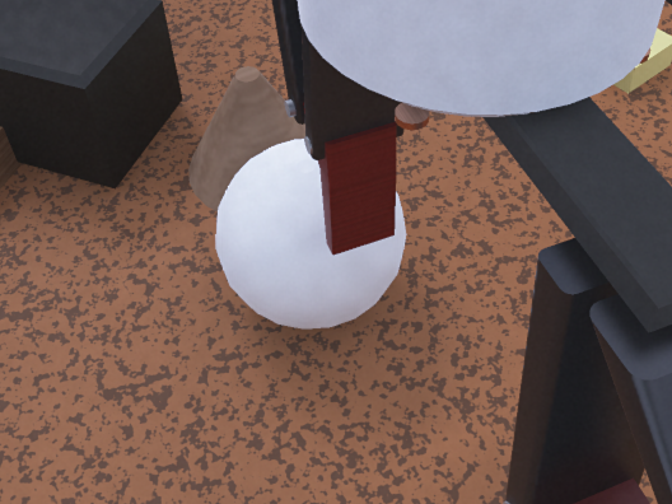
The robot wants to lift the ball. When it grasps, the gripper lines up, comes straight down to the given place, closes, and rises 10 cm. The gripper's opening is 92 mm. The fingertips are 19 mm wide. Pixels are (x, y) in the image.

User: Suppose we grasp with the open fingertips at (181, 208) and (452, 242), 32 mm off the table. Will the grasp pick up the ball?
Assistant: Yes.
